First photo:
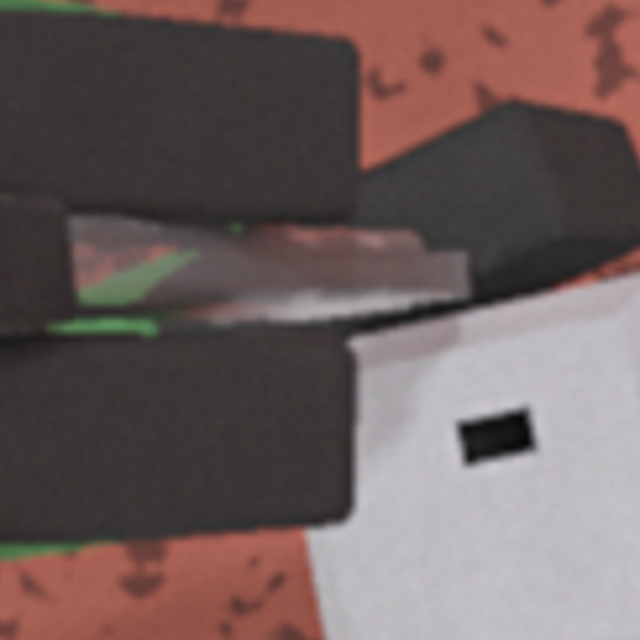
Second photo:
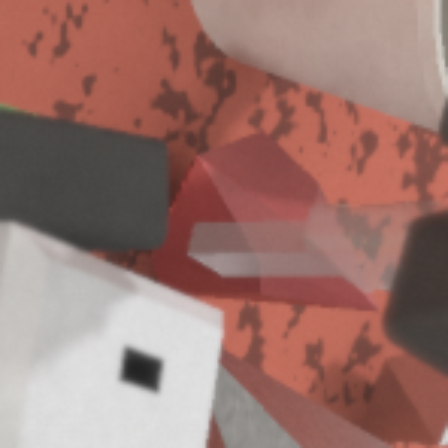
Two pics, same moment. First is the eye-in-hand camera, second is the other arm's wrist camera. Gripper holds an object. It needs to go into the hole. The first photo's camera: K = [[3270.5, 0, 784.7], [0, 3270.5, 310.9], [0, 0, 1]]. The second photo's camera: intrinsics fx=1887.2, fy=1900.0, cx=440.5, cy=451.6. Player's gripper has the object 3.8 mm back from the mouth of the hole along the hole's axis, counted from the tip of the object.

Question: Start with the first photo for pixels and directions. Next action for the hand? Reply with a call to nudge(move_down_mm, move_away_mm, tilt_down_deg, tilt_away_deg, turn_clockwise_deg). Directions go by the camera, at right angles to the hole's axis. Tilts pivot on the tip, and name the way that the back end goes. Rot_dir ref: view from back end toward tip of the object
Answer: nudge(7.2, -1.6, -1, 0, -5)

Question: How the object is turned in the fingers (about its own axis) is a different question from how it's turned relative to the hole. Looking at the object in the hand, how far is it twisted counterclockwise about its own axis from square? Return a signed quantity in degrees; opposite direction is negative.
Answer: +8
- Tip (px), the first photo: (432, 278)
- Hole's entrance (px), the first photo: (496, 436)
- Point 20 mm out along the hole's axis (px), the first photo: (320, 449)
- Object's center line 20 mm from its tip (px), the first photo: (244, 275)
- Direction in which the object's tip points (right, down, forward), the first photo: [0.26, 0.00, 0.96]
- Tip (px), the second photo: (207, 249)
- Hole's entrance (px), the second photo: (141, 369)
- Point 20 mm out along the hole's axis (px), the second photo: (418, 373)
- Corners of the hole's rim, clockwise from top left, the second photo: (124, 344), (164, 359), (159, 394), (118, 380)
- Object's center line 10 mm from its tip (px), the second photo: (343, 248)
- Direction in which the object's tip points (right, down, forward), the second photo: [-0.85, -0.05, 0.53]
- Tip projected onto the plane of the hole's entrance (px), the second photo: (158, 251)
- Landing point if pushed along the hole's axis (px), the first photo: (463, 280)

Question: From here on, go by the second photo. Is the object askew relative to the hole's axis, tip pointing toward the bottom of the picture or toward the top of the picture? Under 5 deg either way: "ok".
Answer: ok

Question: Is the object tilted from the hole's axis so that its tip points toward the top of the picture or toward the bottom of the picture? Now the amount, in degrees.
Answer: 1 deg up
